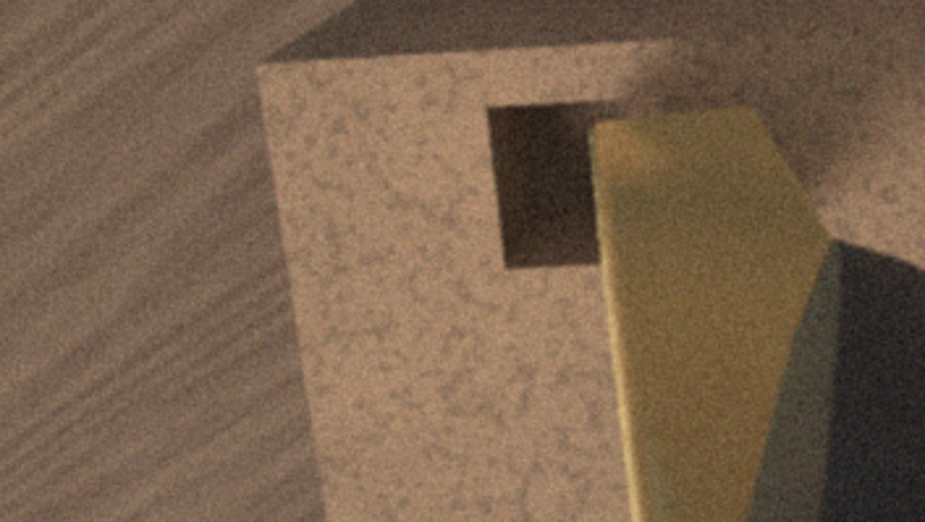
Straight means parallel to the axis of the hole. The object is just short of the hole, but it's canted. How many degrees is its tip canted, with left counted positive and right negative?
+10°

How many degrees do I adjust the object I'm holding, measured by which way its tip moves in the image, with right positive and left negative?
10°

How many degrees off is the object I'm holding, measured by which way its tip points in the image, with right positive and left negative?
-10°

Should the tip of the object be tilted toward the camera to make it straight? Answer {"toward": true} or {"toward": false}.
{"toward": true}

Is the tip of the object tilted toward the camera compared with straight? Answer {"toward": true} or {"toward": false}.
{"toward": false}

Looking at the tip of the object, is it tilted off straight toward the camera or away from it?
Away

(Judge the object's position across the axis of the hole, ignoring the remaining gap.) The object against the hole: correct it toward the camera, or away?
away

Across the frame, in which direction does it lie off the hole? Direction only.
right

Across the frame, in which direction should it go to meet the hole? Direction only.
left
